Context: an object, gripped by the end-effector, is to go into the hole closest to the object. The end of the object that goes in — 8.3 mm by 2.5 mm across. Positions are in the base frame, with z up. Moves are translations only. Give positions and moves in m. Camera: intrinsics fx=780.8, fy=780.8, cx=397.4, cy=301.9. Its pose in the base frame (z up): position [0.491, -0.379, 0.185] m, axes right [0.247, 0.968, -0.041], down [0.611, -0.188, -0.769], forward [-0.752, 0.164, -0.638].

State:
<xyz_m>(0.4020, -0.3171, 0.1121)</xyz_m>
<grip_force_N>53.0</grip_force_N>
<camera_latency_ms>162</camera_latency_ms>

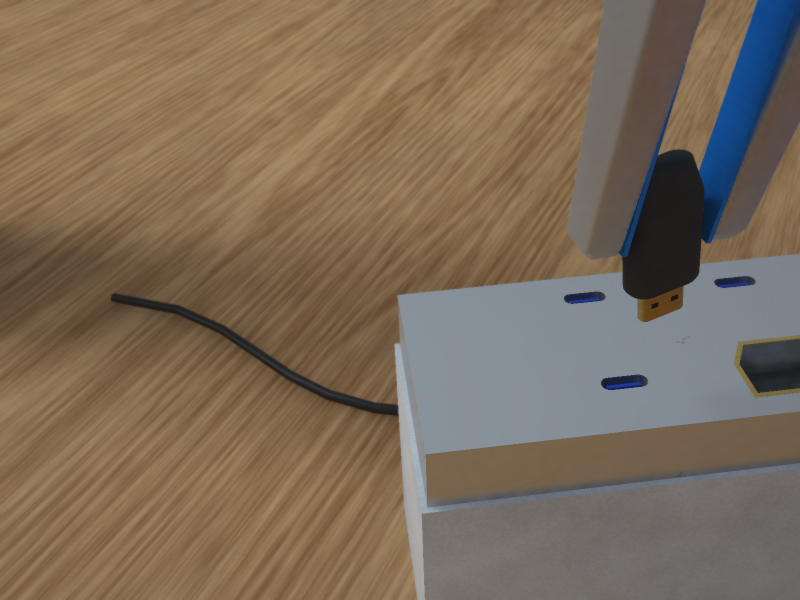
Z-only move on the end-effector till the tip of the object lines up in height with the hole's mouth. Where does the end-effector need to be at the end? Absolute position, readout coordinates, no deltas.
(0.4020, -0.3171, 0.0934)

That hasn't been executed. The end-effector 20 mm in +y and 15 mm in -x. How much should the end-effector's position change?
(-0.0150, 0.0200, 0.0000)

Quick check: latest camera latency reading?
162 ms
